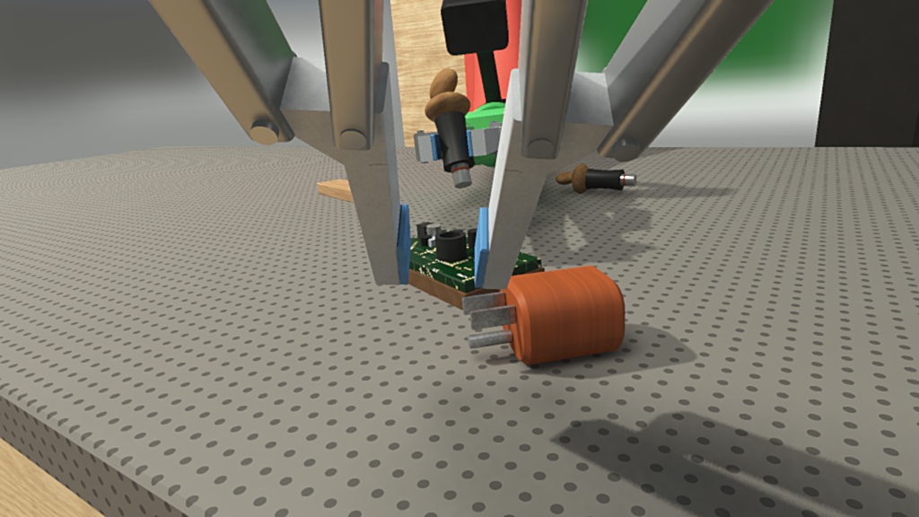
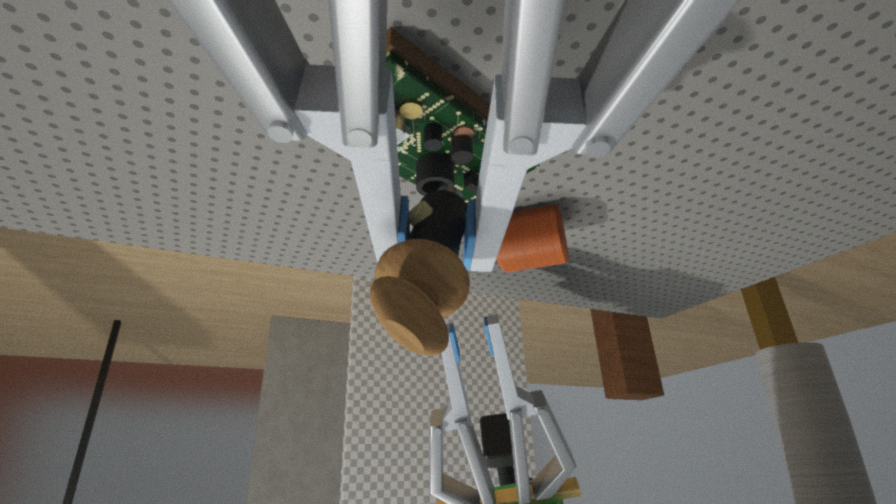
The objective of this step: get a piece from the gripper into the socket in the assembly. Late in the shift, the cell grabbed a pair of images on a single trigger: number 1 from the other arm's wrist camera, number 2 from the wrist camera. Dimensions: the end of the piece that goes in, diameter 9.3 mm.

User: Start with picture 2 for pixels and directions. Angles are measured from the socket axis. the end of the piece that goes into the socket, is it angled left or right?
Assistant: right
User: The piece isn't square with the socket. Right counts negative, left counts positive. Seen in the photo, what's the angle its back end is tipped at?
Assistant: 11°
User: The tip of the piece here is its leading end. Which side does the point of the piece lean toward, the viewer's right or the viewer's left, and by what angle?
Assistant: The viewer's right, 11°
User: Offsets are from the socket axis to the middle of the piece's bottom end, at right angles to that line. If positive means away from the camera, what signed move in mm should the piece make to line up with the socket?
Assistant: +24 mm
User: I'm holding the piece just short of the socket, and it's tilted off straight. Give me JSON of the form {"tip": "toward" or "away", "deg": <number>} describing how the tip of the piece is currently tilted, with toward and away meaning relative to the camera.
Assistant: {"tip": "away", "deg": 29}
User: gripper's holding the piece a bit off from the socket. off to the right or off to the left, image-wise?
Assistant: to the right
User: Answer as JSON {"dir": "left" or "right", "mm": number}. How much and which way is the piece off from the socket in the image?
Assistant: {"dir": "right", "mm": 5}
